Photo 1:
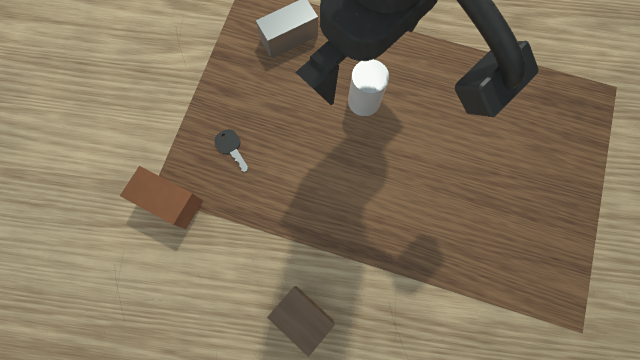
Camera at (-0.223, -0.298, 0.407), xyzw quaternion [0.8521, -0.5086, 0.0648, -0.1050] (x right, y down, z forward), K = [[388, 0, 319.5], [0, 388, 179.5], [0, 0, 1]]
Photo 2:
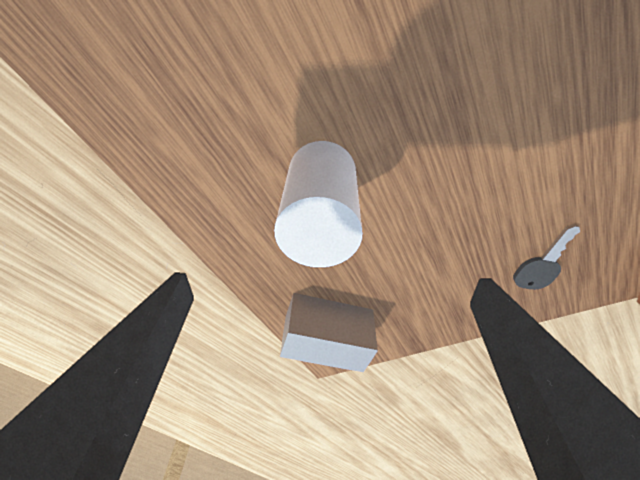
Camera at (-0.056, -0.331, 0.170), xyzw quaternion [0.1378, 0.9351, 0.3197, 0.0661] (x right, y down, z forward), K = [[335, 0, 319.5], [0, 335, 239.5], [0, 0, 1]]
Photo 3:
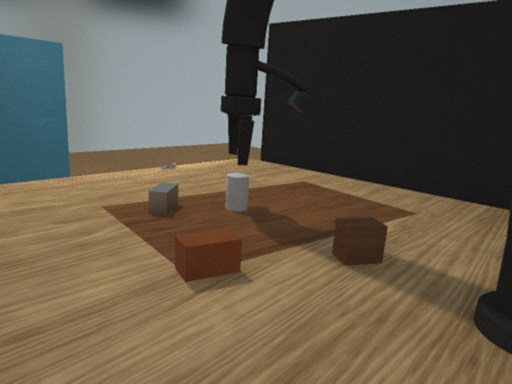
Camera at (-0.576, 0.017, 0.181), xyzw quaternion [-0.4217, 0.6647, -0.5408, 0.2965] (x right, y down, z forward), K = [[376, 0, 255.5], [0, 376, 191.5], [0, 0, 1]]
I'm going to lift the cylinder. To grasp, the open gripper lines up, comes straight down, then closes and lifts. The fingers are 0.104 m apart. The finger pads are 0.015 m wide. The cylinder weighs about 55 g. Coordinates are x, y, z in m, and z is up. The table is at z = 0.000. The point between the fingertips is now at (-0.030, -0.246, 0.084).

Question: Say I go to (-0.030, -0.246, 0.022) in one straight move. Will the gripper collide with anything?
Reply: No
